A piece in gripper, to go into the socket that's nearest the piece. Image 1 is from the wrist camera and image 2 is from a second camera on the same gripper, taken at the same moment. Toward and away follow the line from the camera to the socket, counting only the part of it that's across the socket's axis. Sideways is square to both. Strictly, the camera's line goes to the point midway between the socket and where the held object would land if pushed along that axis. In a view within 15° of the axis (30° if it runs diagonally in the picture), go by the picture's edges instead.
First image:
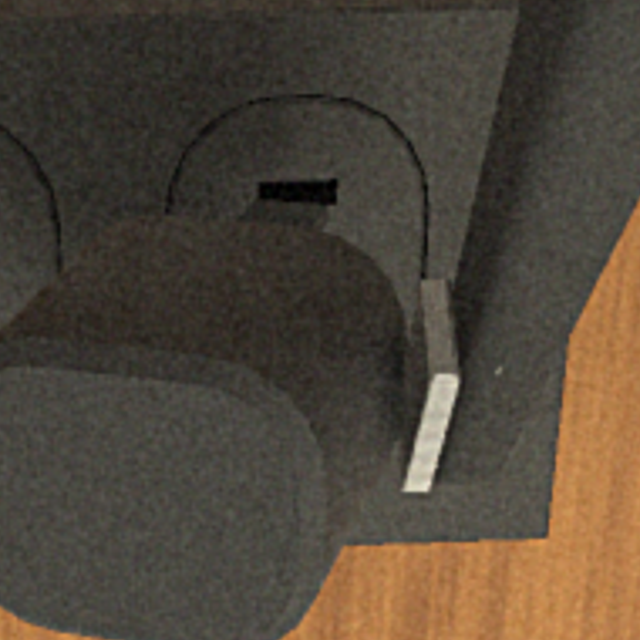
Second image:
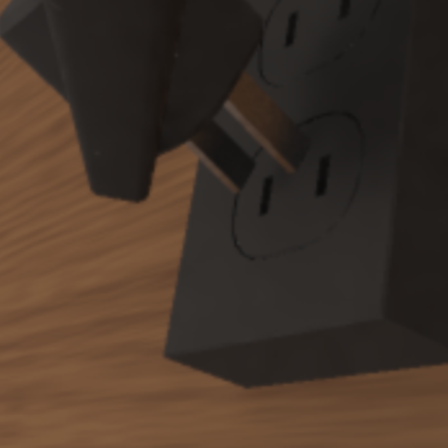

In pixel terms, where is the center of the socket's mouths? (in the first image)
(296, 266)
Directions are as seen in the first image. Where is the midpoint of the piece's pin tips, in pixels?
(290, 283)
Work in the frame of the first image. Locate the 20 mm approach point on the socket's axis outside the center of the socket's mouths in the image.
(317, 348)
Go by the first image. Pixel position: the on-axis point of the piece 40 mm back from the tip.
(148, 475)
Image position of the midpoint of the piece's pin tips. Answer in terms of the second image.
(273, 169)
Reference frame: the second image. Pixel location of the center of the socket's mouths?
(293, 186)
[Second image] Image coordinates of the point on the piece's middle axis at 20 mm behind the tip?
(186, 80)
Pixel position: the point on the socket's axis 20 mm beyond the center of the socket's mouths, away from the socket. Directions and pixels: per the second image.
(197, 134)
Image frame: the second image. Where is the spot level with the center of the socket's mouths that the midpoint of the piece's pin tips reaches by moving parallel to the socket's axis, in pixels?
(294, 180)
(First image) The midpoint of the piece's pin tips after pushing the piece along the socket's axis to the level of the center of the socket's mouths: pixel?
(286, 266)
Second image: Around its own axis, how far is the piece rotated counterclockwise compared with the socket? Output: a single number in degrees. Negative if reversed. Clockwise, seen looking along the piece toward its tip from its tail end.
-0.9
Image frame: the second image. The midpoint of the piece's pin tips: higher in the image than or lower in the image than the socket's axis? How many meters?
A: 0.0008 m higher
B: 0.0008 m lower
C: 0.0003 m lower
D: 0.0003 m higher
A
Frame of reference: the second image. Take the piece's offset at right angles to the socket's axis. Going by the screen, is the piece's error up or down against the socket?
The error is up on the screen.
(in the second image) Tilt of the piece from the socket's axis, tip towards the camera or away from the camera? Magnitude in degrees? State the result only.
towards, 11.3°
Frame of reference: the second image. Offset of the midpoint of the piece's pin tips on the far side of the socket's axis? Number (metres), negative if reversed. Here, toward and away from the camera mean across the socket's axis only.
+0.0005
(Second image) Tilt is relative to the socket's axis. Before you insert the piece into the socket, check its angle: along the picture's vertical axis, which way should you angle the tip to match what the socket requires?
Up
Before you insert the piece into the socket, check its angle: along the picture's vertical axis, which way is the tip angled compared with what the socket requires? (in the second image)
Down
